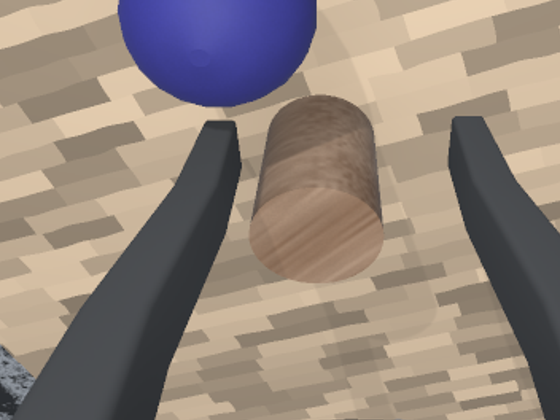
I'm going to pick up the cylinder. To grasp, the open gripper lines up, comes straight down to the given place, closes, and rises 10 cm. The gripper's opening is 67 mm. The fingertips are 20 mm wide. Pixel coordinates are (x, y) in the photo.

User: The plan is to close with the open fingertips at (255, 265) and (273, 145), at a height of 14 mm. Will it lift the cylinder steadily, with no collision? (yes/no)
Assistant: no
